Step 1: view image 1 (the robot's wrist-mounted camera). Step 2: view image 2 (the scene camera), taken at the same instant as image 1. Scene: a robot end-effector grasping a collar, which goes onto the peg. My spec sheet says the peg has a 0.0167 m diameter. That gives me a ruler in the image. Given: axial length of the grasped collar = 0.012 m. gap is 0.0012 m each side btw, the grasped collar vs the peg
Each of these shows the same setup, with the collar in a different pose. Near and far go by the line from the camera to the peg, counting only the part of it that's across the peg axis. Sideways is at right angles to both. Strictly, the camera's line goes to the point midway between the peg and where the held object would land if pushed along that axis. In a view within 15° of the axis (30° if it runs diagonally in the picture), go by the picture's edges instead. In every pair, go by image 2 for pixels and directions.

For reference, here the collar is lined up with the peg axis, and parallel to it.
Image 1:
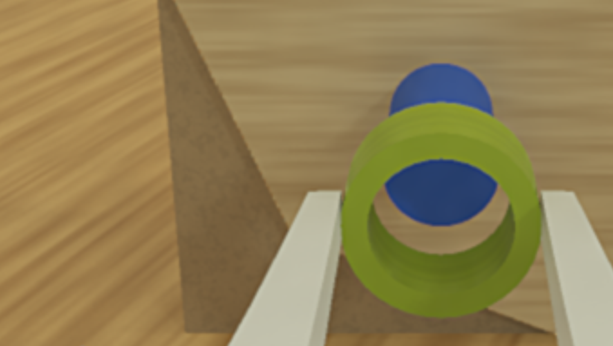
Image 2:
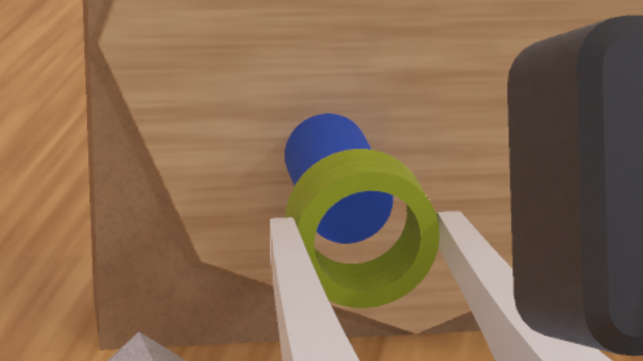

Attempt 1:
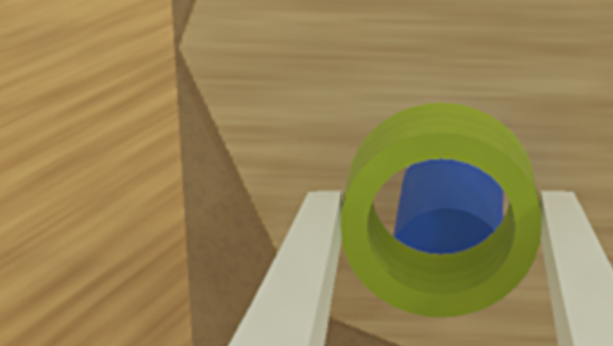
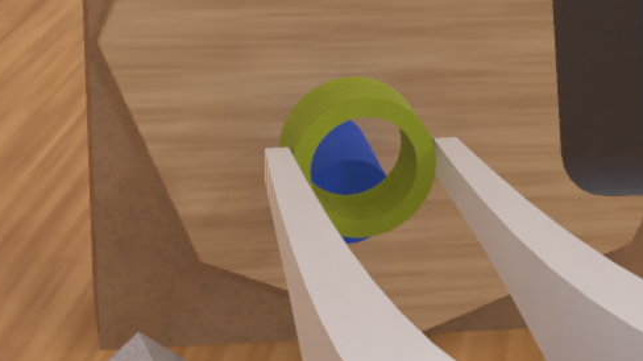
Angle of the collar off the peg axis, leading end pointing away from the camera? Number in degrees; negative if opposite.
-1
